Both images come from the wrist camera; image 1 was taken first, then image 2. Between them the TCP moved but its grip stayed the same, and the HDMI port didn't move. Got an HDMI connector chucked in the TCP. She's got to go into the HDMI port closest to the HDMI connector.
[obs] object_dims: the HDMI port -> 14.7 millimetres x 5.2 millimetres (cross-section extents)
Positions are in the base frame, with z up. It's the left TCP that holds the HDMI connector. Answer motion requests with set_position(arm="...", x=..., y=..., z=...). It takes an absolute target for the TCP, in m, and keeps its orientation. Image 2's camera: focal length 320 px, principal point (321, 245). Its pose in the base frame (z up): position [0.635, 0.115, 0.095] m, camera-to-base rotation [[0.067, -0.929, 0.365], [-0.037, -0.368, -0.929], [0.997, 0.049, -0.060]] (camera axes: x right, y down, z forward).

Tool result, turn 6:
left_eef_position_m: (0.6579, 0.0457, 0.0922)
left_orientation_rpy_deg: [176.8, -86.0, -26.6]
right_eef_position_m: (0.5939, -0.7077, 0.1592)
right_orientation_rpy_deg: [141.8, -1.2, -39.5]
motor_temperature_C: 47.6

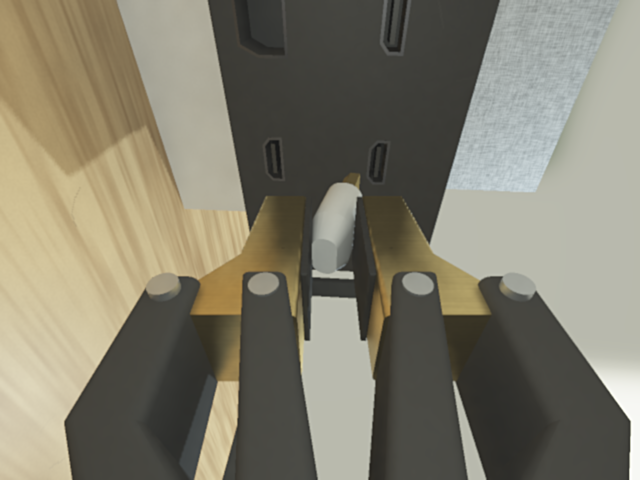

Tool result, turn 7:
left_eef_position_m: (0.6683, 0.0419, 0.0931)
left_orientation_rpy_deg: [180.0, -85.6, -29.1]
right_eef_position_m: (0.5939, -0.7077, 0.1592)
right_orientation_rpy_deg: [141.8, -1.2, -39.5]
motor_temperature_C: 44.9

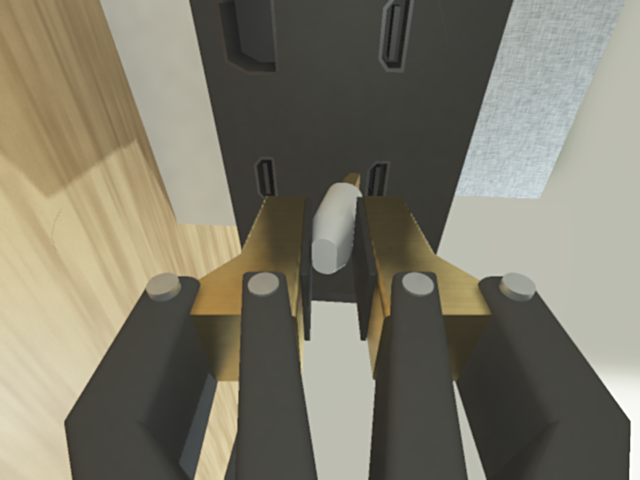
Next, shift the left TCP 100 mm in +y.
set_position(arm="left", x=0.6683, y=0.1419, z=0.0931)
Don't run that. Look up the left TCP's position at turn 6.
(0.6579, 0.0457, 0.0922)
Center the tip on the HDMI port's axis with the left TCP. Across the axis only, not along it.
set_position(arm="left", x=0.6674, y=0.0402, z=0.1015)
